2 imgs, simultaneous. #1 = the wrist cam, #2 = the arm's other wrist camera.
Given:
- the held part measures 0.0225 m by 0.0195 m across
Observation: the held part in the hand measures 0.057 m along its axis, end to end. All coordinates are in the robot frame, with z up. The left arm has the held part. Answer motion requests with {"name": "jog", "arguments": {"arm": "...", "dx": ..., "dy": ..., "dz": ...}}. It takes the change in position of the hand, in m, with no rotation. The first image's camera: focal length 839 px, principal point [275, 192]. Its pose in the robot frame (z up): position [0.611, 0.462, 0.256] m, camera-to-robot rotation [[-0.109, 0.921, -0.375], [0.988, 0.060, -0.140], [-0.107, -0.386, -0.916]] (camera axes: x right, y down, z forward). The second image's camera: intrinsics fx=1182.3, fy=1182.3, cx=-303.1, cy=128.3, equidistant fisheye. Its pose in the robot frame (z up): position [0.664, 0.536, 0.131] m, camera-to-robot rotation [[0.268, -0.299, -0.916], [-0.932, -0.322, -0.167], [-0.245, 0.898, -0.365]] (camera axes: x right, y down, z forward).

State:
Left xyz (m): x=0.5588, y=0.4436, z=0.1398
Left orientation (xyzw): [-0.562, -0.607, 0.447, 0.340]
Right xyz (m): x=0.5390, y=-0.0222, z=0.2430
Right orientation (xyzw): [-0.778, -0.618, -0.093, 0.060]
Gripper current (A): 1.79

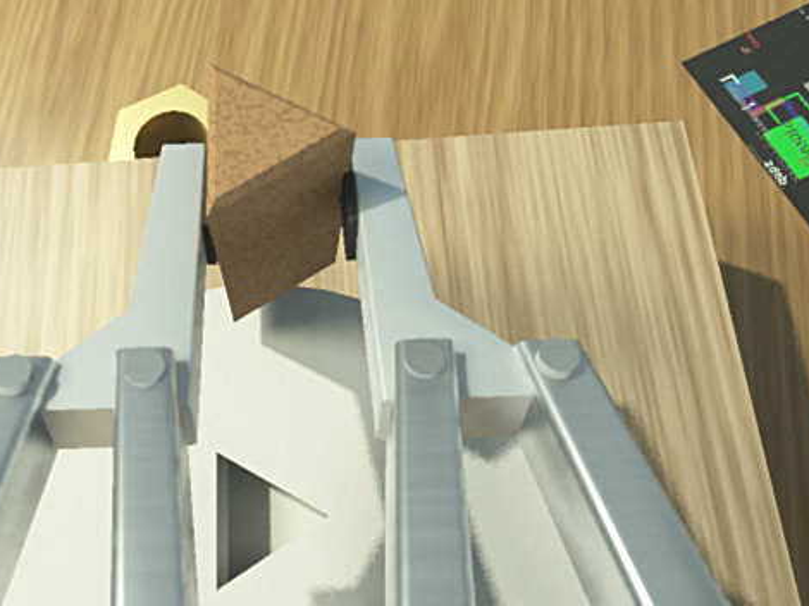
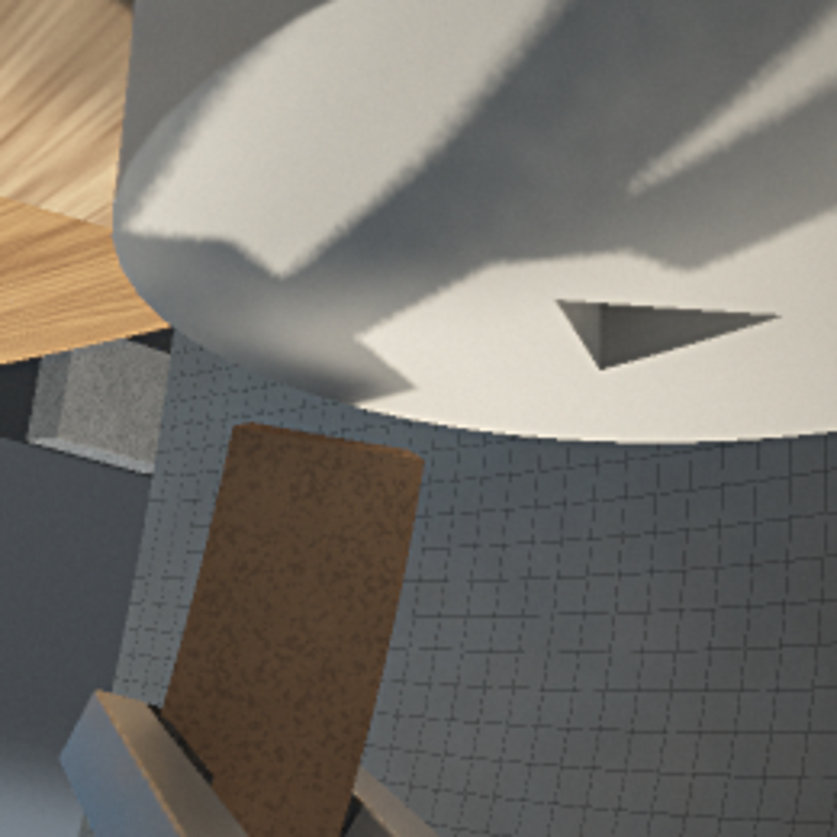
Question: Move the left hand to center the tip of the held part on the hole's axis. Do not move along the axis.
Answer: {"name": "jog", "arguments": {"arm": "left", "dx": 0.0449, "dy": 0.0020, "dz": 0.0000}}
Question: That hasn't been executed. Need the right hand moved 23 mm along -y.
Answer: {"name": "jog", "arguments": {"arm": "right", "dx": 0.0000, "dy": -0.0230, "dz": 0.0000}}
